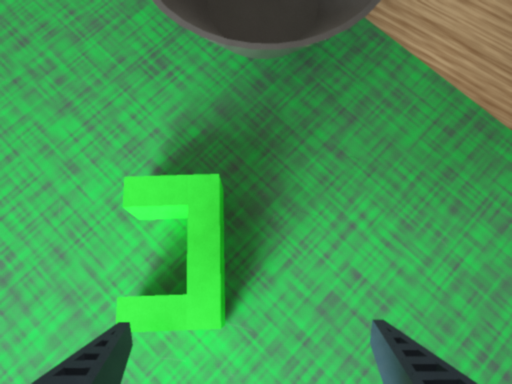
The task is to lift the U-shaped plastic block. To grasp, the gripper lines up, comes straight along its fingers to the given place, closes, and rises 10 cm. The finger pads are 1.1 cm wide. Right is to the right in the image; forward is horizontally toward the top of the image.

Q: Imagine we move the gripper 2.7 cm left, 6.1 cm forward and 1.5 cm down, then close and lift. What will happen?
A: The fingers miss it, and close on air.

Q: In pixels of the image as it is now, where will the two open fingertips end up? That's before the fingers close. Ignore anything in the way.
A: (93, 193) and (293, 192)

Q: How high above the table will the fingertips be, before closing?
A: 4.0 cm

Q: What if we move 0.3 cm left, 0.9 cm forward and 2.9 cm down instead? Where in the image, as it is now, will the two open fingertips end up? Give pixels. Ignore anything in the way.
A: (145, 307) and (345, 305)
